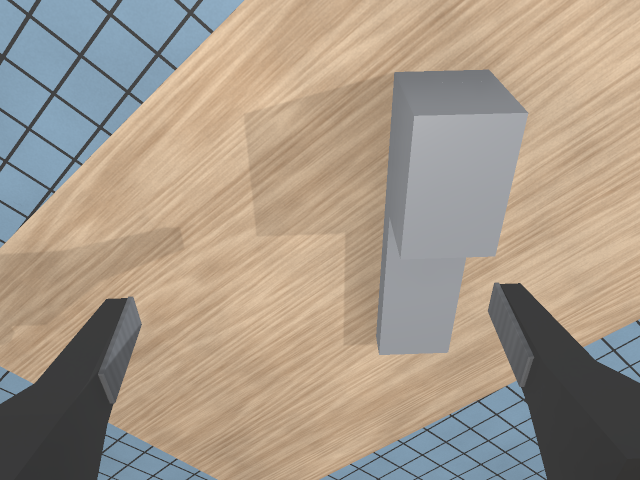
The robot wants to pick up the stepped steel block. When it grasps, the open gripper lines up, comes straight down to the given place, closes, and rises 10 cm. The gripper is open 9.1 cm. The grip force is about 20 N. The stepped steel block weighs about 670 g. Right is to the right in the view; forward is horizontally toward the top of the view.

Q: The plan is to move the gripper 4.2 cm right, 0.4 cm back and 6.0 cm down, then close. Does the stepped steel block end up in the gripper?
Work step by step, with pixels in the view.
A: Open fingertips: [301, 197] and [554, 188]
Their height above the table: 1.2 cm
Way in: clear.
The fingers overlap it by 2.5 cm from their tips.
Width at the pads: 3.1 cm
Once gripped, the pads press on it head-on.
Weight: about 670 g
Center of mass: [435, 208], 0.5 cm horizontally from the middle of where it's gripped
The pads can hold that.
Answer: Yes.

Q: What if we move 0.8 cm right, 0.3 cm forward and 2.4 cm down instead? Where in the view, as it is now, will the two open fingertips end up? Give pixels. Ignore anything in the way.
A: [184, 243] and [495, 231]

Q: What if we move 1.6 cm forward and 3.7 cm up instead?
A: [69, 388] and [566, 368]

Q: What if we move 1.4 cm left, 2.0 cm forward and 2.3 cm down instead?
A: [92, 199] and [427, 187]

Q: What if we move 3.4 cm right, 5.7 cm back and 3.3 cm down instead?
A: [282, 357] and [524, 348]

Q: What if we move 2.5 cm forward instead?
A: [115, 229] and [511, 214]

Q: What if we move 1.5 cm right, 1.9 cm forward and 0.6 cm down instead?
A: [187, 237] and [556, 223]

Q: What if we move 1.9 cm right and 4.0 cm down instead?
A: [230, 222] and [513, 212]
